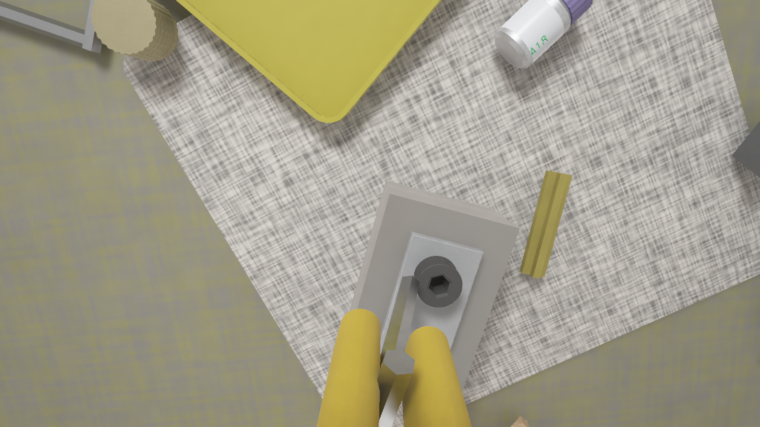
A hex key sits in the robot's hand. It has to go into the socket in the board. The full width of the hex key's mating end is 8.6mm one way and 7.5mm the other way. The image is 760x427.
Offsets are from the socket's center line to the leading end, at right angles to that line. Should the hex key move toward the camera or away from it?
away
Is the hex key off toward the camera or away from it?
toward
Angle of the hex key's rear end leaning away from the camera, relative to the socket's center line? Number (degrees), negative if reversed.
+7.2
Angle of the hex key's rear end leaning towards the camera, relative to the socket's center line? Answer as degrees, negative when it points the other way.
-7.2
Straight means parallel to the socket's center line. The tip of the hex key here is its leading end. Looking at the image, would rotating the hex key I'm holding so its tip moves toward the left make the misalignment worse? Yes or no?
No
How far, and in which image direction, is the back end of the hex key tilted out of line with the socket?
15.9° to the left
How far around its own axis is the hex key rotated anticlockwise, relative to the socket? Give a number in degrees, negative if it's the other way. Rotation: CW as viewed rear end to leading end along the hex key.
0.0
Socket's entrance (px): (439, 286)
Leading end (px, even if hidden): (409, 282)
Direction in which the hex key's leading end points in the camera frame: [0.20, -0.40, 0.89]
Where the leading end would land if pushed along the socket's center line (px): (409, 280)
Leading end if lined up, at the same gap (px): (440, 288)
